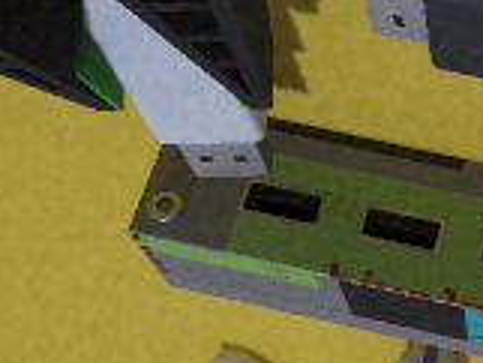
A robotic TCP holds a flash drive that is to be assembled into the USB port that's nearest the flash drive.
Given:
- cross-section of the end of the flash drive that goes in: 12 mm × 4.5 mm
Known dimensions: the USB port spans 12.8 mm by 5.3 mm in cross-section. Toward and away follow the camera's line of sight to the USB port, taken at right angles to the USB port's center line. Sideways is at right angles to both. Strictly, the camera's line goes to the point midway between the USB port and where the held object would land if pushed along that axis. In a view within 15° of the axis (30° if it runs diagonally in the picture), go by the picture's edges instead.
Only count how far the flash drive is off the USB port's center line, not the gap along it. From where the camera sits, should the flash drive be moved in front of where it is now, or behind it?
in front

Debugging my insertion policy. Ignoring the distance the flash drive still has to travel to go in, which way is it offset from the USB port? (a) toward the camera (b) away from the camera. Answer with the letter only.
b

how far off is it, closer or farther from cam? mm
farther, 2.8 mm

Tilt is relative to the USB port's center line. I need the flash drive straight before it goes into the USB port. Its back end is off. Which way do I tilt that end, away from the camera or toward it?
Toward the camera.

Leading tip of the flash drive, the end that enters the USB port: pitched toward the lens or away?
Toward the lens

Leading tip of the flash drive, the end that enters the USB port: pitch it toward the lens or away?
Away

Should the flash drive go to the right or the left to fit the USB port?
It should go to the right.

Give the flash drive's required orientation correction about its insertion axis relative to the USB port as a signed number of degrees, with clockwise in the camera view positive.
14°

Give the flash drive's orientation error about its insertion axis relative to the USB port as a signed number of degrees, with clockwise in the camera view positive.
-14°

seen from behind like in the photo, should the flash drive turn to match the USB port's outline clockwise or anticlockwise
clockwise
